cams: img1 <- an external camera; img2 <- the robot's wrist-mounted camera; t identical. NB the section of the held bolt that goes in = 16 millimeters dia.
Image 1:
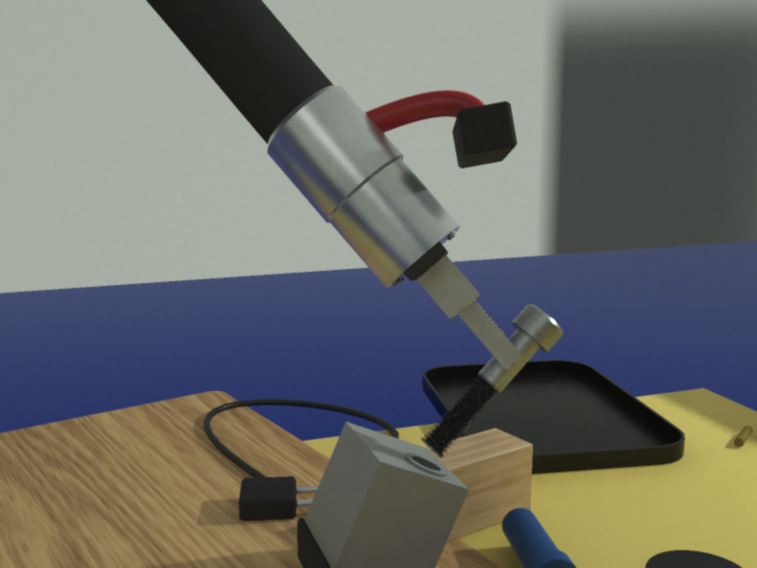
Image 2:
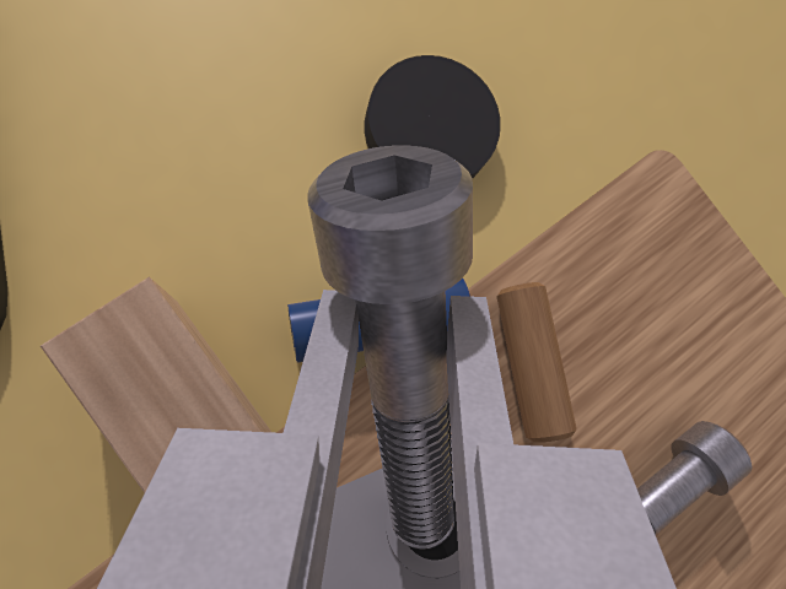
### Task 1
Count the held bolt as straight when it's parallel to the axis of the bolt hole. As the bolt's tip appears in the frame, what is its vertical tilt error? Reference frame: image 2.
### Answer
Tip tilted down
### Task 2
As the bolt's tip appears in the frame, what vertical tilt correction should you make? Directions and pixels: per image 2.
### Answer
Tip tilted up
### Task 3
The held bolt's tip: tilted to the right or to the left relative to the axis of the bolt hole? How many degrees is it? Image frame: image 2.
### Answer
Right, 5 deg
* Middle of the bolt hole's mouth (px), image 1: (426, 463)
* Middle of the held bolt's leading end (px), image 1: (431, 448)
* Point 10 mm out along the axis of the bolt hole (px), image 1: (433, 446)
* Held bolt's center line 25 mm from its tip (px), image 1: (462, 413)
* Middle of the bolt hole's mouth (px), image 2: (433, 524)
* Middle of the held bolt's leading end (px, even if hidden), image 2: (422, 520)
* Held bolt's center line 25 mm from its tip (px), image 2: (416, 458)
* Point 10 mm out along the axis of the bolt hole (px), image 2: (436, 516)
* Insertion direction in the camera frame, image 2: [-0.01, 0.54, 0.84]
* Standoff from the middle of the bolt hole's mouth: 7.7 mm
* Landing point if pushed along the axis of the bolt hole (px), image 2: (421, 526)
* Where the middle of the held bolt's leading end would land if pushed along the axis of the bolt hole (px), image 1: (425, 461)
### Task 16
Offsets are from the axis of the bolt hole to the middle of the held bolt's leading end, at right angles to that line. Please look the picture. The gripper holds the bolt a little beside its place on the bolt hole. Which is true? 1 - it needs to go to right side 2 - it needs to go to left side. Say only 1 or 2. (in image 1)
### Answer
1
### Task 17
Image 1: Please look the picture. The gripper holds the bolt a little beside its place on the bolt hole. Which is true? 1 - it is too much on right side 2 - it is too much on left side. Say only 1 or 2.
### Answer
2
